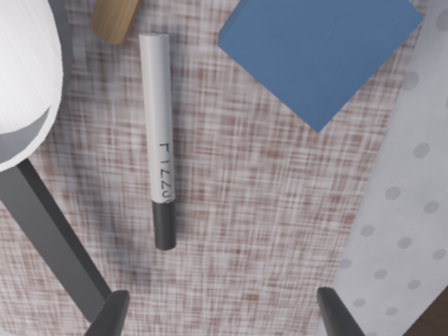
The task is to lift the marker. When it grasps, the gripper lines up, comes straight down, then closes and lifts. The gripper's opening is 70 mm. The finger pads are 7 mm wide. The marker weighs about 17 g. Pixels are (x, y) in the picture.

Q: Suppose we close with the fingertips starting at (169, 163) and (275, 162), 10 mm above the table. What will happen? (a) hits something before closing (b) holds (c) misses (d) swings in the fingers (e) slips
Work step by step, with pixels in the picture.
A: Way in: a finger hits the marker at (160, 165).
Answer: a
